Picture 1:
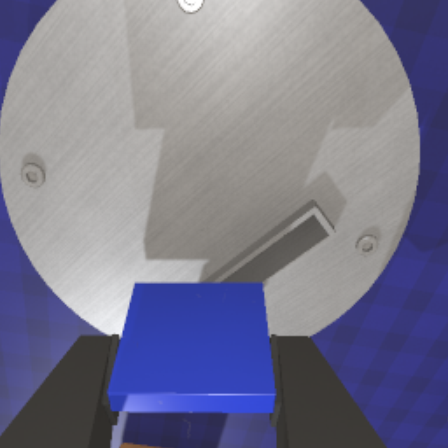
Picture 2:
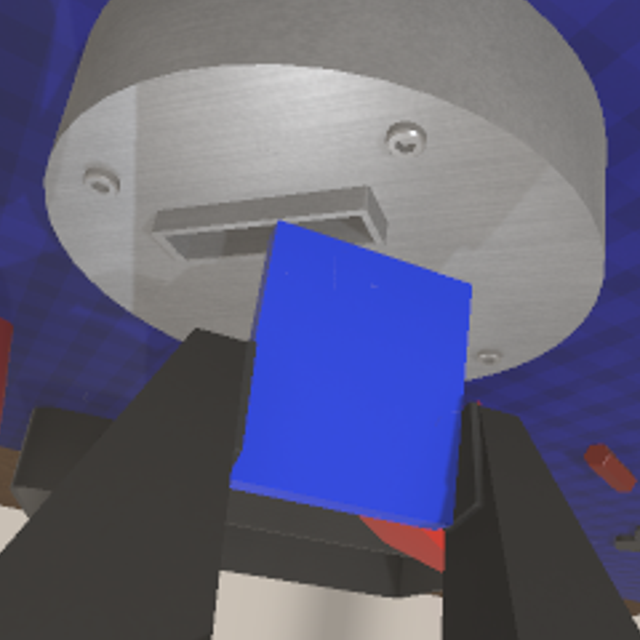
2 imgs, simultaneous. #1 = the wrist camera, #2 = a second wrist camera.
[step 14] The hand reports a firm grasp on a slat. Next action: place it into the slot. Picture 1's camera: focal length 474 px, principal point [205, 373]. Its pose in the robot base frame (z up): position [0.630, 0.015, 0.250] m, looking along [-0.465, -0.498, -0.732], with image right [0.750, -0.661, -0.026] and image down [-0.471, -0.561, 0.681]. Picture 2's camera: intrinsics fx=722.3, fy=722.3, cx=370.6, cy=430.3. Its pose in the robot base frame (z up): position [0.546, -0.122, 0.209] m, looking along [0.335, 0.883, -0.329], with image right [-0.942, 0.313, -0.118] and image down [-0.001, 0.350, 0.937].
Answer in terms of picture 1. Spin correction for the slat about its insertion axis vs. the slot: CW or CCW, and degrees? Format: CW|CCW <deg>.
CCW 41
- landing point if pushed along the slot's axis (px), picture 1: [198, 288]
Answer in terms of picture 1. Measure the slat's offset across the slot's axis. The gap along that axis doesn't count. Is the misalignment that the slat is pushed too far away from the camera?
Yes
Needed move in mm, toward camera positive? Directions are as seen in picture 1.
5.4 mm
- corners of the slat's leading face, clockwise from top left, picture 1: [134, 282], [262, 282], [261, 300], [137, 299]
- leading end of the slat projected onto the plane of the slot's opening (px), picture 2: [374, 252]
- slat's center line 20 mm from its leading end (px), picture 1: [195, 340]
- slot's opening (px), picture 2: [266, 240]
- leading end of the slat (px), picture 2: [373, 260]
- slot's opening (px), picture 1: [262, 267]
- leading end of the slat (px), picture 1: [198, 291]
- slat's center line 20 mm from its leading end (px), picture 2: [357, 378]
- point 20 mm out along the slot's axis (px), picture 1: [268, 315]
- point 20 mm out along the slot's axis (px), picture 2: [243, 355]
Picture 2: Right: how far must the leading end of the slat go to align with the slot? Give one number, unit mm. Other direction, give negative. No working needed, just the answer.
-16.9
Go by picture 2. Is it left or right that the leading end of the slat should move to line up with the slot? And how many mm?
left, 16.9 mm
